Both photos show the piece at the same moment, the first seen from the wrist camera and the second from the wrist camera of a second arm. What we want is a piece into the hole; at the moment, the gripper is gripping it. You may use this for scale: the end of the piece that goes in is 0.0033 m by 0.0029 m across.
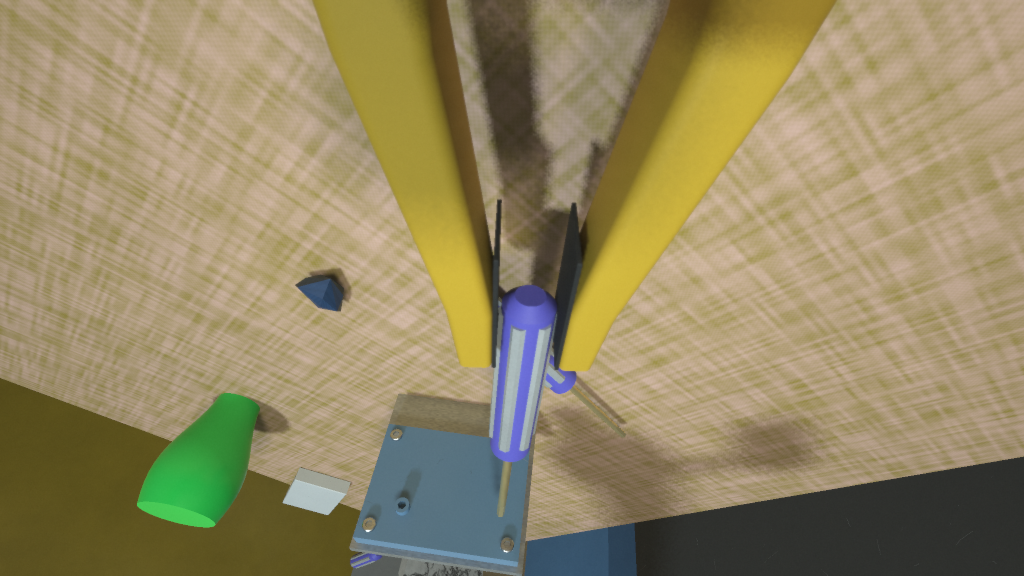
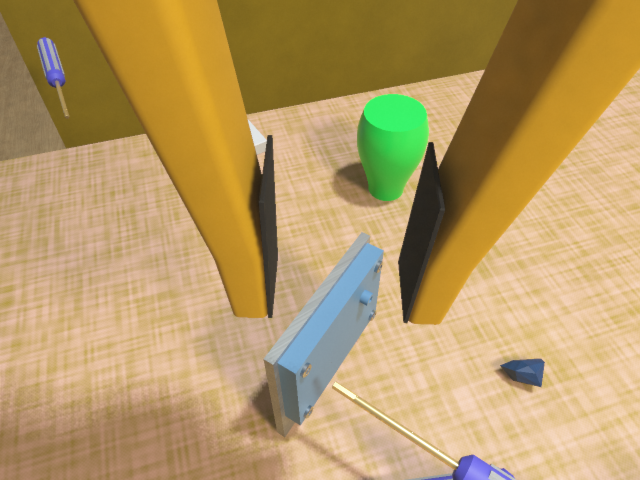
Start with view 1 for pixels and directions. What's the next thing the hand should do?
Tilt the piece's rear end 2.8° left and 4.9° closer to the camera, pivoting on its tip. Turn it 6.1° clockwise, as seen from its rear end. Shift the piece 41 mm left and 15 mm farther from the camera. Then push it straight in.
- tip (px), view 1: [500, 513]
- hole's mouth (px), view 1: [401, 504]
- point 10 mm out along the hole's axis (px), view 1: [398, 496]
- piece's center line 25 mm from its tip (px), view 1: [504, 486]
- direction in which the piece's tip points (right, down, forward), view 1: [-0.07, 0.73, 0.67]
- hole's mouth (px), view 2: [370, 299]
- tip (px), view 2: [333, 384]
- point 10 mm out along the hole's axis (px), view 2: [390, 309]
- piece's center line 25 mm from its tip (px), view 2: [387, 420]
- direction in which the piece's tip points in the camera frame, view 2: [-0.83, -0.47, 0.29]
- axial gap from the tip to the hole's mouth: 7 mm
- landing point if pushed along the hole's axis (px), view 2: [318, 375]
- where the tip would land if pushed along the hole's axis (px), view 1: [500, 518]
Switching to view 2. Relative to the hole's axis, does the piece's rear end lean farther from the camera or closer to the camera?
farther
